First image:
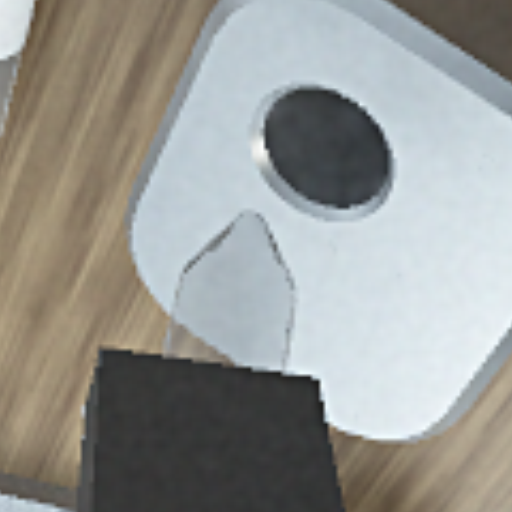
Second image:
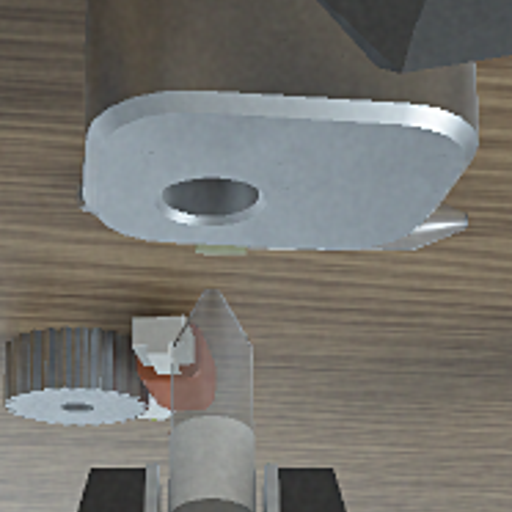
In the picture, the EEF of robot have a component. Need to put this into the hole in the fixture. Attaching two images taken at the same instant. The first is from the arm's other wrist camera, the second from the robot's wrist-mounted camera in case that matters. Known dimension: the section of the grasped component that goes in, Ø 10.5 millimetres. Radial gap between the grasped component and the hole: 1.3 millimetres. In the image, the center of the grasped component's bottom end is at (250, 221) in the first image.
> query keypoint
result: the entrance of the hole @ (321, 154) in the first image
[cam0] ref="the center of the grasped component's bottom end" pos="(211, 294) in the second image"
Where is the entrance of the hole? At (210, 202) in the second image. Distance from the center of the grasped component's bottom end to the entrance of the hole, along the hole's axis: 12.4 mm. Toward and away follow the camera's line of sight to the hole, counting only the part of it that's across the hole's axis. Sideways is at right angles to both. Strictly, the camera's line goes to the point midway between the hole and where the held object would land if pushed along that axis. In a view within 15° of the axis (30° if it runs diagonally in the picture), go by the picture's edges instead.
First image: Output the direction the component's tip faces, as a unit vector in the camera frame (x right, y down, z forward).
[0.15, -0.76, 0.63]
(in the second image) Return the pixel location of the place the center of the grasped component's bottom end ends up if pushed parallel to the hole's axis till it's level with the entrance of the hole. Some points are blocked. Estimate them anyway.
(211, 206)
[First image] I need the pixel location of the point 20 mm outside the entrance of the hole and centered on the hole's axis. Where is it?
(224, 274)
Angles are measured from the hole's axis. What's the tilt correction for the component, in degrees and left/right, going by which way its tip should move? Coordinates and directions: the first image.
19° right
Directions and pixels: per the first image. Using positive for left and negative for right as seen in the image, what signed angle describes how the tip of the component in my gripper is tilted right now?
19°
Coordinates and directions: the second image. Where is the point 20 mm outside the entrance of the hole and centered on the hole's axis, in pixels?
(211, 346)
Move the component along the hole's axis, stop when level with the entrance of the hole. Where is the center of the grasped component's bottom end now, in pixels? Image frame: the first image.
(309, 149)
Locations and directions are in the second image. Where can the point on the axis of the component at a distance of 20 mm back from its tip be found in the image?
(211, 419)
